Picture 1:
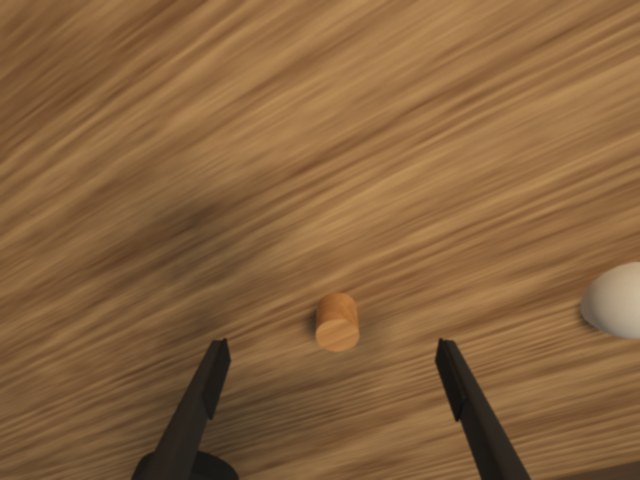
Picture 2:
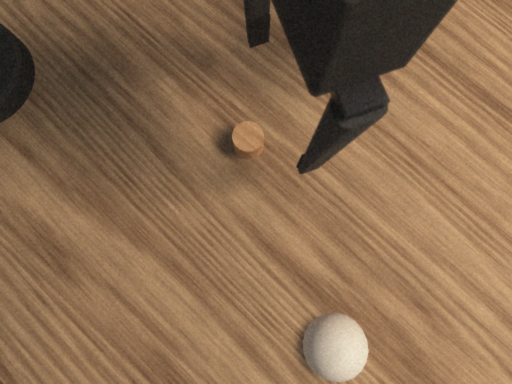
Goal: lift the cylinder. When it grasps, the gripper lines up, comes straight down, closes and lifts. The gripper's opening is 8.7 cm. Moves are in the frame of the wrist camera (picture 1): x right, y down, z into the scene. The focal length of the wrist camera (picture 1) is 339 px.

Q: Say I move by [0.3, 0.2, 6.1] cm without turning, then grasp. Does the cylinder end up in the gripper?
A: Yes.

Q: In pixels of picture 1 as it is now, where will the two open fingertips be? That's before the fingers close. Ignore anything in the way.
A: [261, 320] and [406, 319]
